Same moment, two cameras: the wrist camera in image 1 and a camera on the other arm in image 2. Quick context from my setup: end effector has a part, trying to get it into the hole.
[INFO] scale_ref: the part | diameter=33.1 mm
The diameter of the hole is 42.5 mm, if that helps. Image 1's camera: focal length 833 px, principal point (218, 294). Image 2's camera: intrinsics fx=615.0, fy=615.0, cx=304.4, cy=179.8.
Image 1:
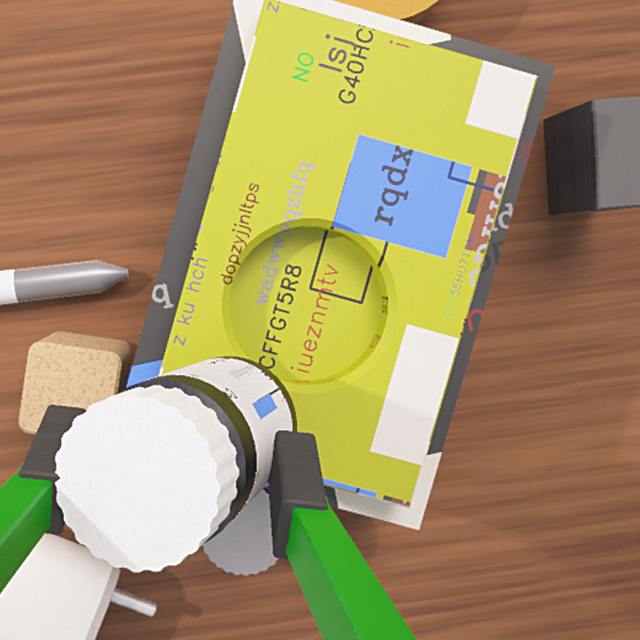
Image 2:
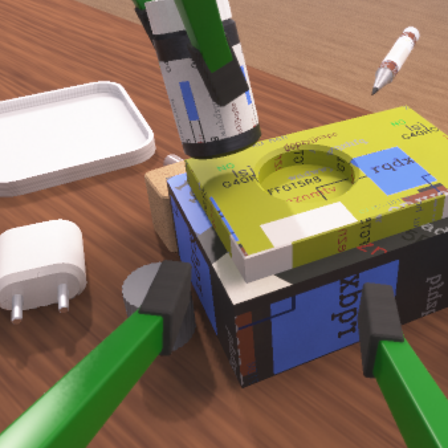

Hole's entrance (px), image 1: (309, 306)
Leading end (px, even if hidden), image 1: (233, 421)
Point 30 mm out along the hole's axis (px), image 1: (327, 314)
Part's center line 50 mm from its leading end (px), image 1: (160, 467)
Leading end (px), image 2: (224, 147)
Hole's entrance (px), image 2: (306, 171)
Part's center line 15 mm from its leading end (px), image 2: (215, 112)
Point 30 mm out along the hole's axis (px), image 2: (306, 109)
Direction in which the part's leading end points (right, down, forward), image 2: [0.20, 0.92, 0.33]
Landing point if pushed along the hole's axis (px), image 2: (226, 175)
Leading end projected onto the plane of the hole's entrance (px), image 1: (231, 411)
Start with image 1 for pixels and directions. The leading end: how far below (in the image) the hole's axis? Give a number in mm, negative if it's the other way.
27.8
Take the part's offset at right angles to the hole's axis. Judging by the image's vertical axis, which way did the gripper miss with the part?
Down
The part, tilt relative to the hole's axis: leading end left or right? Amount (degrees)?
Right, 18 degrees
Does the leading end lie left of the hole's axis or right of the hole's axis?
Left
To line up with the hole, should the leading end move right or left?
Right
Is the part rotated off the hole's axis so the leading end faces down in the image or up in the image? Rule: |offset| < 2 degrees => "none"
none
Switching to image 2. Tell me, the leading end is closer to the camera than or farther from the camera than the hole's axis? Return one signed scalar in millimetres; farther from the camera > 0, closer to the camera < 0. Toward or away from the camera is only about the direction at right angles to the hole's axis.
-0.3
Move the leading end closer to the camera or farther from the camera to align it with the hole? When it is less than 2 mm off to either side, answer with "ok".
ok
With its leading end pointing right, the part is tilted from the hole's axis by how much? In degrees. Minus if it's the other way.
10
